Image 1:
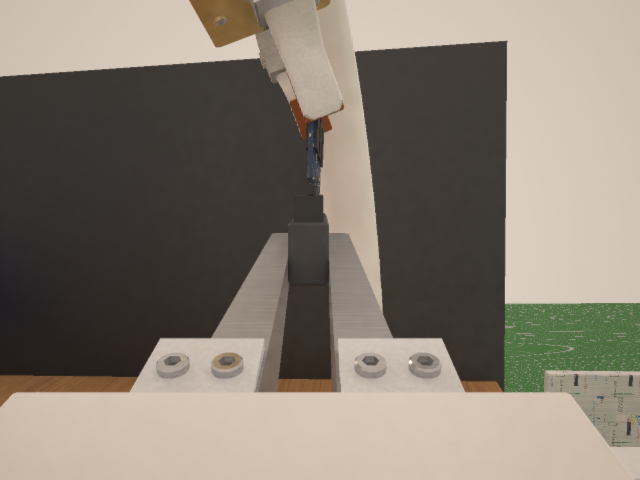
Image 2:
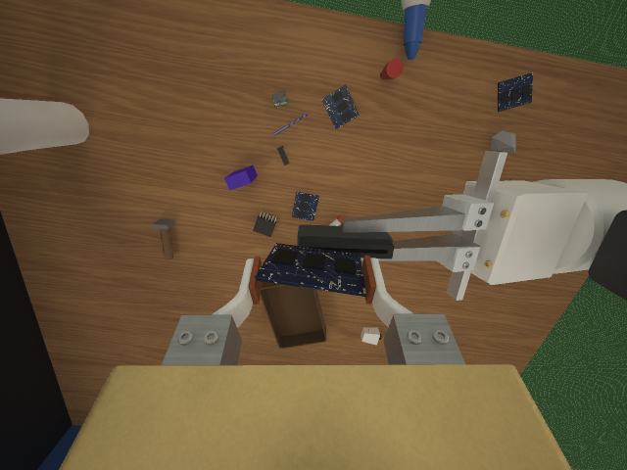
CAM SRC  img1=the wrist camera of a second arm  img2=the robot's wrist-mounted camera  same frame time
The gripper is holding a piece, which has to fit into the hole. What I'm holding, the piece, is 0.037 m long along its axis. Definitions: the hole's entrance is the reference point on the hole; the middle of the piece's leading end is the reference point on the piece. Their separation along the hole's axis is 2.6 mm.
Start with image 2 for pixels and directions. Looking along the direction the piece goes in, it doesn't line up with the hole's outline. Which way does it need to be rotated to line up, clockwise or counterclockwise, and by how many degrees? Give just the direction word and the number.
counterclockwise 3
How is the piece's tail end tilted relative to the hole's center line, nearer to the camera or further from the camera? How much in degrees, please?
3 deg nearer
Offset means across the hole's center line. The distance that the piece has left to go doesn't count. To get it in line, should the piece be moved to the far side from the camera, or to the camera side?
To the far side from the camera, 5 mm.
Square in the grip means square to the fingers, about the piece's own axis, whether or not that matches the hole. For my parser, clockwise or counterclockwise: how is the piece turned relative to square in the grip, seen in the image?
clockwise
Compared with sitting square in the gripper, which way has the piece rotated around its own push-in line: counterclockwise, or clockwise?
It has rotated clockwise, by 6 degrees.
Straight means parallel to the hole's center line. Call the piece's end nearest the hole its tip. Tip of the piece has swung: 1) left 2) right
2
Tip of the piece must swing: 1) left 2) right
1
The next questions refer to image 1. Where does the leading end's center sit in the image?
(314, 187)
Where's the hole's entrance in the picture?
(310, 195)
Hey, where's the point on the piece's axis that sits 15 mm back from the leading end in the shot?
(315, 144)
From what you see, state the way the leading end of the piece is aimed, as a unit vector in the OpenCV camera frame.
[-0.03, 1.00, 0.00]
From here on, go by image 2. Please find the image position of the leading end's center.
(317, 249)
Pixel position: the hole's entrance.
(346, 250)
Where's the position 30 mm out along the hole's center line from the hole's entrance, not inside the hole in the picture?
(355, 280)
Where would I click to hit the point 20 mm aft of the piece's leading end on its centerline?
(313, 266)
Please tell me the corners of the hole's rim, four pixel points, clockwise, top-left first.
(304, 247), (388, 250), (387, 254), (304, 250)
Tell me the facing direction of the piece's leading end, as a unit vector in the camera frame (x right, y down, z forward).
[0.11, -0.33, 0.94]
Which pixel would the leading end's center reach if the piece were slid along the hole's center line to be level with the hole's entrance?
(317, 247)
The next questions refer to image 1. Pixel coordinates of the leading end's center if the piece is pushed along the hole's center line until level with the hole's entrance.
(314, 194)
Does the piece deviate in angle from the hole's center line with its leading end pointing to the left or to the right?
Left
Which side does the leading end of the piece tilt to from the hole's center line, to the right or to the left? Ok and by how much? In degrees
2 deg left
